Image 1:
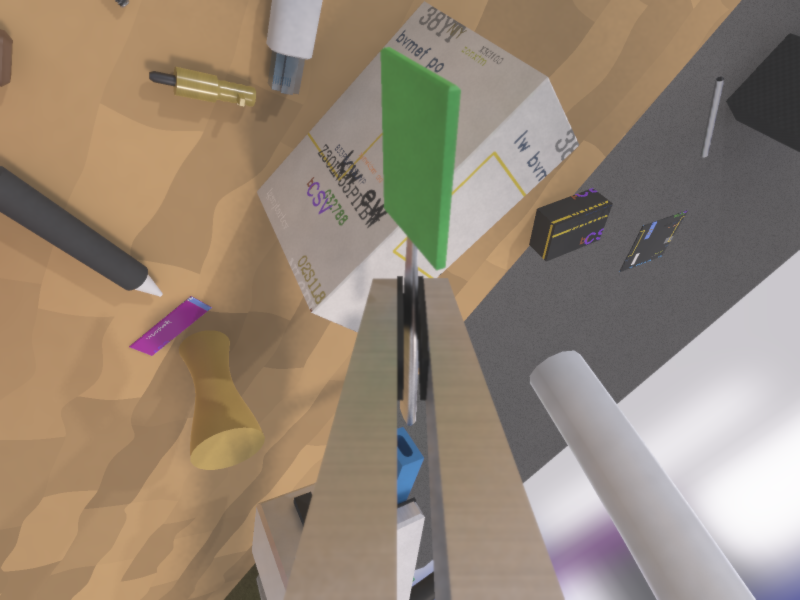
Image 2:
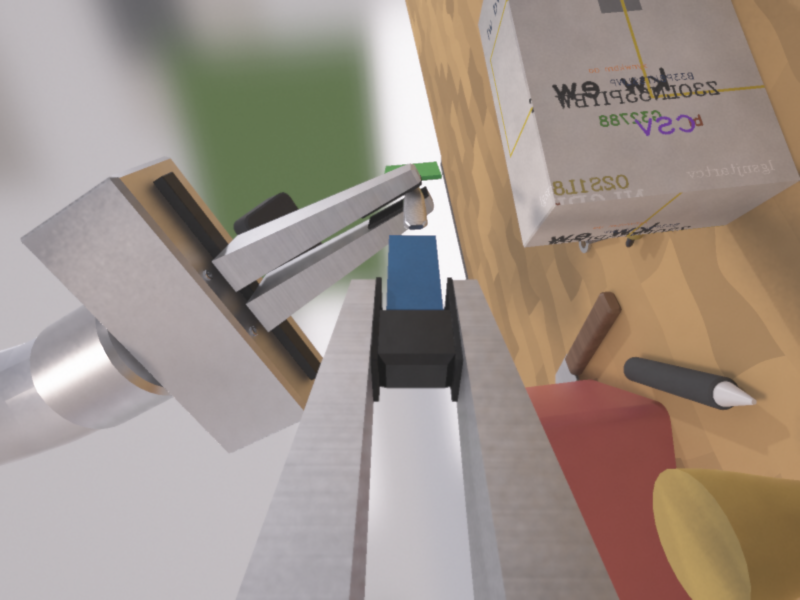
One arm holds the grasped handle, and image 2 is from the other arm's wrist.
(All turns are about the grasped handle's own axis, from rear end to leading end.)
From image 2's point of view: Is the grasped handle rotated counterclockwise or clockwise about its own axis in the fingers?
Clockwise
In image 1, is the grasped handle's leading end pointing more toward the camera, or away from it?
Away
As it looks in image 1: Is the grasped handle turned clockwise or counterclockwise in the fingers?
Counterclockwise
